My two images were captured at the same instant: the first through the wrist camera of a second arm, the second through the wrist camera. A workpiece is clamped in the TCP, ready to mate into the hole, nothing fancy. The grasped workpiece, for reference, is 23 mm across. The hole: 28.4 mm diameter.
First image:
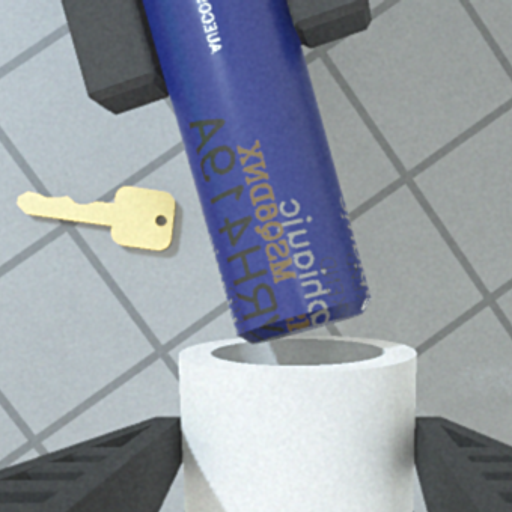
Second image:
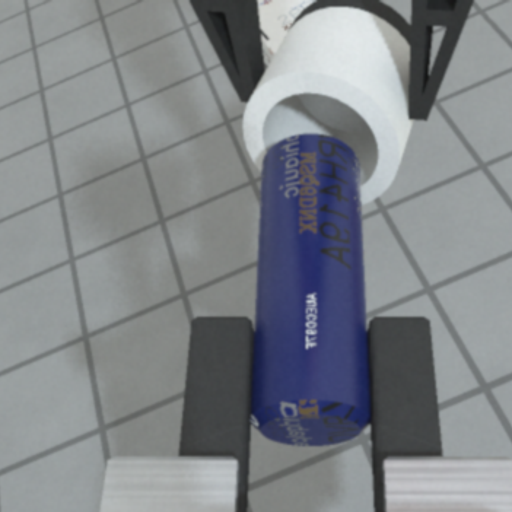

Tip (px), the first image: x=307, y=329
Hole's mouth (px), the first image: x=298, y=350
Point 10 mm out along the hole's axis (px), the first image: x=298, y=289
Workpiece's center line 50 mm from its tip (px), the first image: x=225, y=35
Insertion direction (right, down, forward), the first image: [0.00, 0.99, 0.17]
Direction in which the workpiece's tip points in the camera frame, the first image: [0.27, 0.96, 0.02]
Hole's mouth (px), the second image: x=319, y=147
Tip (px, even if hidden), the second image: x=310, y=163
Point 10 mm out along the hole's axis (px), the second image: x=307, y=175
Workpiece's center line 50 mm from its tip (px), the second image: x=310, y=354
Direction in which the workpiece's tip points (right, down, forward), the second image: [0.00, -0.90, 0.44]
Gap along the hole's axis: 3.3 mm
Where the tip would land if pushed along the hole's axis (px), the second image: x=314, y=154
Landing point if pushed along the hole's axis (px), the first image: x=307, y=348
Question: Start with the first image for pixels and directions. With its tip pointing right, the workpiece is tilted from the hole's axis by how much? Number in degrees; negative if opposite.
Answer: 15
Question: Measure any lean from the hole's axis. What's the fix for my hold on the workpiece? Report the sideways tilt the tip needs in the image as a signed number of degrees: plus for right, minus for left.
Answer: -15°
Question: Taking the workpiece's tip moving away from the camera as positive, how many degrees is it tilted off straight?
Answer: -9°
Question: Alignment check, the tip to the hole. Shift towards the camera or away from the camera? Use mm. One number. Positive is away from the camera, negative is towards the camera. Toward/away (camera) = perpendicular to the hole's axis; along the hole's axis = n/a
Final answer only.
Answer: -2.2
